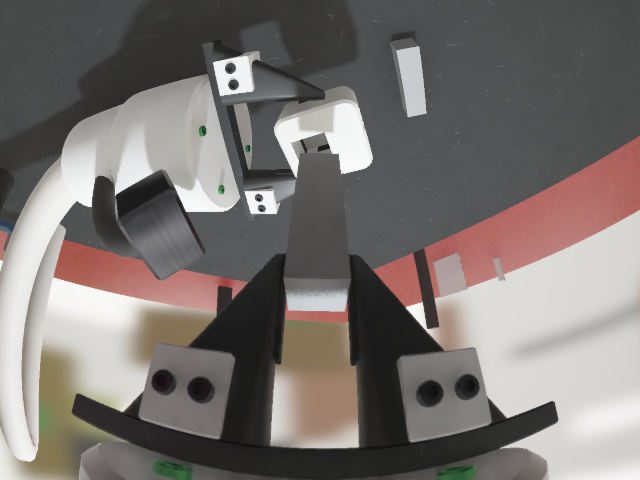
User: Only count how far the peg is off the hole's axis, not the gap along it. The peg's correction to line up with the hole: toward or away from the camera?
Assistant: Away
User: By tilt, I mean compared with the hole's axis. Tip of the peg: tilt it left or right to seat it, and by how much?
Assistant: Right by 2.0°
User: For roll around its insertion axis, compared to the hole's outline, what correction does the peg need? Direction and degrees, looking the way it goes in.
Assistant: Counterclockwise 20.2°
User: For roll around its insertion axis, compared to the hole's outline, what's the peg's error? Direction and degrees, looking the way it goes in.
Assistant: Clockwise 20.2°
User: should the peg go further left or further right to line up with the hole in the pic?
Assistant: further left
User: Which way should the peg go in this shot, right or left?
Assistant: It should go left.
